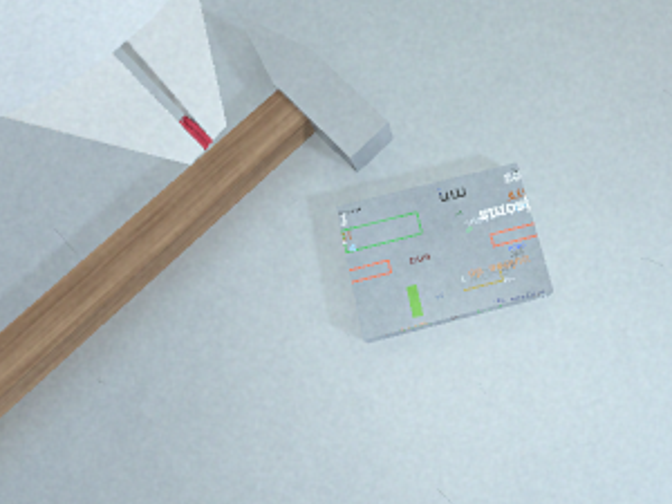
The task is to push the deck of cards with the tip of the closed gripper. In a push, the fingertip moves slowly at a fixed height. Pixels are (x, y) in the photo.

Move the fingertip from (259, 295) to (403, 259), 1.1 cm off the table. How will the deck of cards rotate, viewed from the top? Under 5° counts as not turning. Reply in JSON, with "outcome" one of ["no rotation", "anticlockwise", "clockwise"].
{"outcome": "no rotation"}
